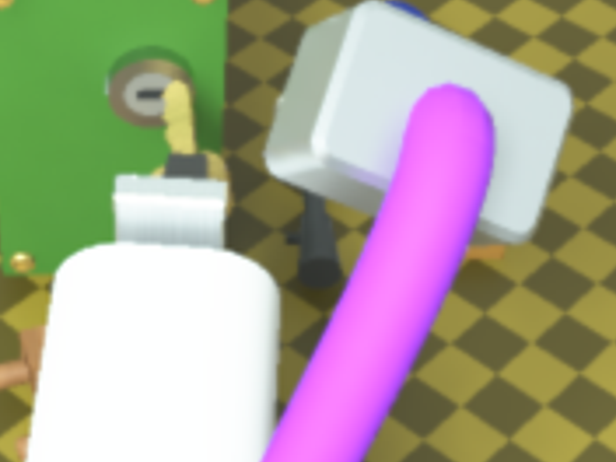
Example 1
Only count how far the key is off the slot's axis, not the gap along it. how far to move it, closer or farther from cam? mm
farther, 4 mm
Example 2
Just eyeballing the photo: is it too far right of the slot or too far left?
It's too far right.
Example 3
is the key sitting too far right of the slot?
yes
